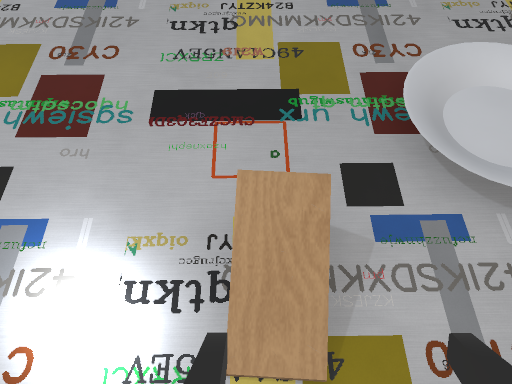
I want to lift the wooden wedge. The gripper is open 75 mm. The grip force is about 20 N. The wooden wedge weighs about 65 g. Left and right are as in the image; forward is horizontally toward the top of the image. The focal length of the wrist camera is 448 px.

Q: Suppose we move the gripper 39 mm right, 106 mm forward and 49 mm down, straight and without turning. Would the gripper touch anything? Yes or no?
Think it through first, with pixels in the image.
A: Path of the gripper's tip: (337, 344) to (372, 186)
Height above the table: 72 mm to 23 mm
After 88 mm, a finger hits the wooden wedge at (291, 225).
Answer: Yes
